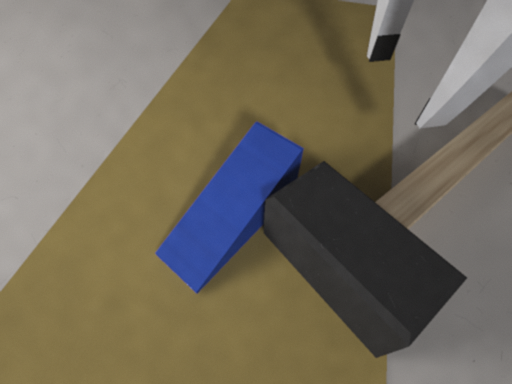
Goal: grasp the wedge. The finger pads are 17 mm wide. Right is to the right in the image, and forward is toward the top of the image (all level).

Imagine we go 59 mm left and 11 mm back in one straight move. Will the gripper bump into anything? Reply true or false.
false
